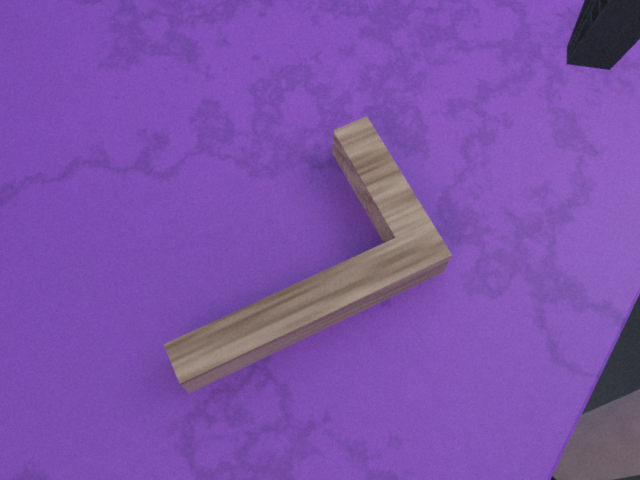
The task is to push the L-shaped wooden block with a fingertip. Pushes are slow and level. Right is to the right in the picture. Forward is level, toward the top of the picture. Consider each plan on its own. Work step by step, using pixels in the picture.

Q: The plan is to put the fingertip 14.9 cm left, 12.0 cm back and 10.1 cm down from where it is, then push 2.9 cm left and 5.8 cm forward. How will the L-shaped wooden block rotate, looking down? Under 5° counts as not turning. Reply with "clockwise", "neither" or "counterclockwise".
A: Center of mass: (335, 264)
Path: (238, 397) to (188, 282)
Looking along the push, its line passes 7.3 cm left of the center of mass.
Pushing on the left turns it clockwise.
Answer: clockwise

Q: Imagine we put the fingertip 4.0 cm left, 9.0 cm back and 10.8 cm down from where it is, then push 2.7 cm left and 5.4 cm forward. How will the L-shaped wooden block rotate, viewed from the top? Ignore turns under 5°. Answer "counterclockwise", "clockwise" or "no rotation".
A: Center of mass: (335, 264)
Path: (457, 339) to (400, 241)
Looking along the push, its line passes 3.8 cm right of the center of mass.
Pushing on the right turns it counterclockwise.
Answer: counterclockwise

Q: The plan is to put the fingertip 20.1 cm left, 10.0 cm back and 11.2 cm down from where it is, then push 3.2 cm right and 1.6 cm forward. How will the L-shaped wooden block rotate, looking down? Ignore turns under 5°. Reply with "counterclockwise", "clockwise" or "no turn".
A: Center of mass: (335, 264)
Path: (139, 360) to (204, 330)
Looking along the push, its line passes 0.2 cm right of the center of mass.
That leaves almost no lever to turn it.
Answer: no turn

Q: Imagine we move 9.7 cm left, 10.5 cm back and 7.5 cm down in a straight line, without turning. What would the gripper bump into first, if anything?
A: Path of the gripper's tip: (588, 58) to (348, 352)
Height above the table: 12.0 cm to 4.5 cm
Nothing is in the way.
Answer: Nothing

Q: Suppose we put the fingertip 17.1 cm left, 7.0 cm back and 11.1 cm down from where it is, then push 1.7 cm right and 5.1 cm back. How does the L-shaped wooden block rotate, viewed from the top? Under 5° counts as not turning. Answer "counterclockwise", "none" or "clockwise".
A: Center of mass: (335, 264)
Path: (202, 303) to (229, 402)
Looking along the push, its line passes 7.2 cm right of the center of mass.
Pushing on the right turns it counterclockwise.
Answer: counterclockwise

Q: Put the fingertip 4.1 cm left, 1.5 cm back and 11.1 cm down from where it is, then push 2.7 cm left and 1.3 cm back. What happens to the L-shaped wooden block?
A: Center of mass: (335, 264)
Path: (444, 208) to (397, 230)
Looking along the push, its line passes 0.4 cm right of the center of mass.
That leaves almost no lever to turn it.
Answer: It slides along with almost no turn.
